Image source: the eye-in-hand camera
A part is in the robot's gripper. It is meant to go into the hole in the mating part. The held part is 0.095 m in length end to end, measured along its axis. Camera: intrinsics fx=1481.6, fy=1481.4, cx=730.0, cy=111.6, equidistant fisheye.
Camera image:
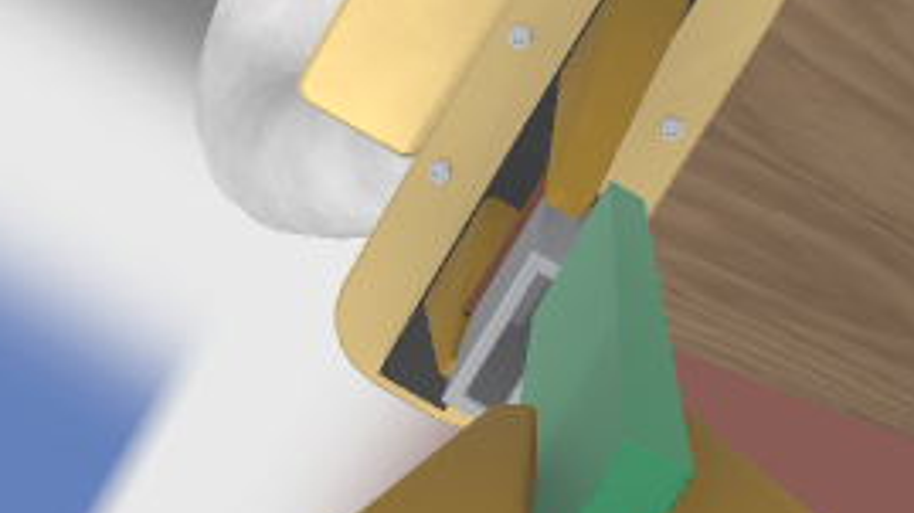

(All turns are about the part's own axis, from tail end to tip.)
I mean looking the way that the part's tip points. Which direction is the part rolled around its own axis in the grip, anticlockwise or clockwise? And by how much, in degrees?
28 degrees clockwise
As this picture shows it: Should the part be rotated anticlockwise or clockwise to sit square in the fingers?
Anticlockwise
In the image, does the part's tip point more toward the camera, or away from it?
Away
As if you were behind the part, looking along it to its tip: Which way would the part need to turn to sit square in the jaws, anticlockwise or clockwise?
Anticlockwise
